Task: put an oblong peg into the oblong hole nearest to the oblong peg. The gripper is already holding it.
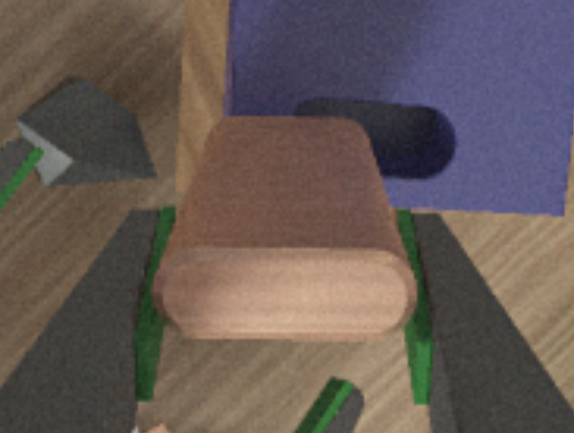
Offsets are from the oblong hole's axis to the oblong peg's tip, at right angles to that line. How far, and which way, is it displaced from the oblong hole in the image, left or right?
15.9 mm left

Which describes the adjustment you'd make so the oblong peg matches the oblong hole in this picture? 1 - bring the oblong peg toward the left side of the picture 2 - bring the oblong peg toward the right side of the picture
2

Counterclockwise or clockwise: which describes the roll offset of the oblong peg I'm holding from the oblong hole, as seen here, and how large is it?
Counterclockwise, 3°.

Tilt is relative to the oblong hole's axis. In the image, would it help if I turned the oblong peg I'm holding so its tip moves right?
No

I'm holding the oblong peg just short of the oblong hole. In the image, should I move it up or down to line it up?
down
